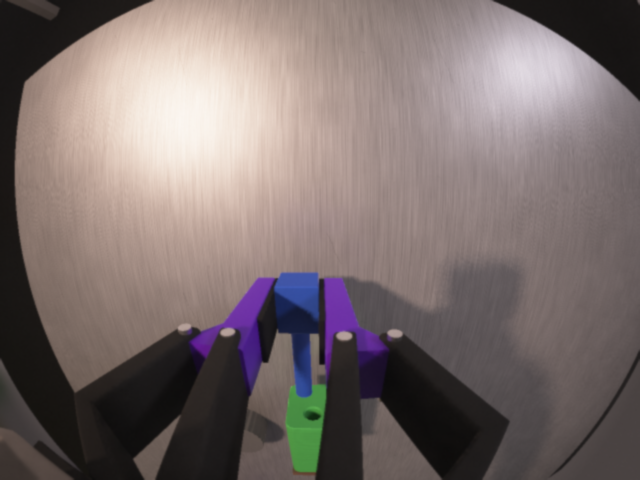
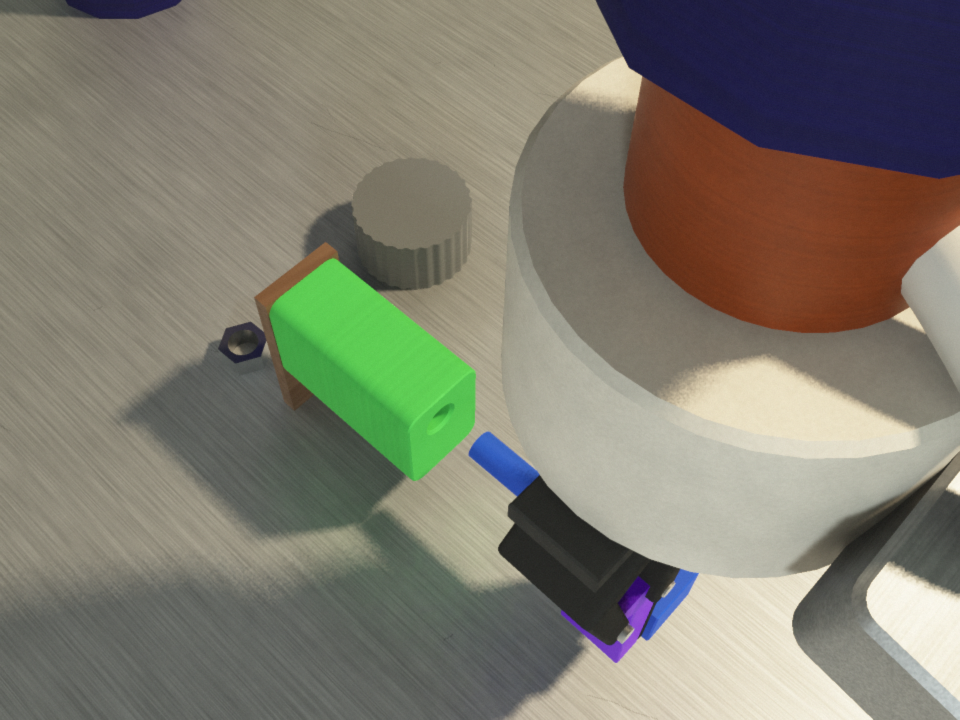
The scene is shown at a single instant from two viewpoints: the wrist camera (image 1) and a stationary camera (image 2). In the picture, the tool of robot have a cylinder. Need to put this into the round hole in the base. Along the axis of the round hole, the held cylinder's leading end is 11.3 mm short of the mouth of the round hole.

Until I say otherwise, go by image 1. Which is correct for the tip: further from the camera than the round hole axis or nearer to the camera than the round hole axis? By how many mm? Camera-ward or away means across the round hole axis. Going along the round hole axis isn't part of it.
8.6 mm further
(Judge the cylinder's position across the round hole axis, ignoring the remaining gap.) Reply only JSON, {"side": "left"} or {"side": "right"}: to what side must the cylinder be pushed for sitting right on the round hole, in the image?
{"side": "right"}
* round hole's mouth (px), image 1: (312, 413)
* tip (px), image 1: (304, 392)
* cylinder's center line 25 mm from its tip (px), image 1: (302, 361)
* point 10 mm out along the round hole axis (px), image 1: (312, 403)
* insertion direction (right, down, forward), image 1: [0.01, 0.98, 0.21]
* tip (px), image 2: (479, 444)
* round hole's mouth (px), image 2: (440, 419)
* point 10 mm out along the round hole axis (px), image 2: (464, 439)
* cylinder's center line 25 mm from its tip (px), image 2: (541, 495)
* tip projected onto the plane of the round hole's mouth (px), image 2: (452, 421)
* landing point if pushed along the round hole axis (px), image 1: (305, 403)
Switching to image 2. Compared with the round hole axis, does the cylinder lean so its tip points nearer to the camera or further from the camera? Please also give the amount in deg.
0 degrees
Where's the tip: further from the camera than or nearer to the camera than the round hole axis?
further
